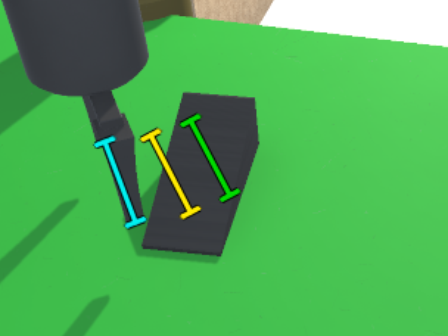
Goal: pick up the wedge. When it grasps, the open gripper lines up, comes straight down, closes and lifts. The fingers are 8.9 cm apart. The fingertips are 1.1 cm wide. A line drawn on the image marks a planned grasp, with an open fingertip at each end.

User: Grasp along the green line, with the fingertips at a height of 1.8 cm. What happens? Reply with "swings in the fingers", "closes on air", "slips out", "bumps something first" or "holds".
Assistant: bumps something first
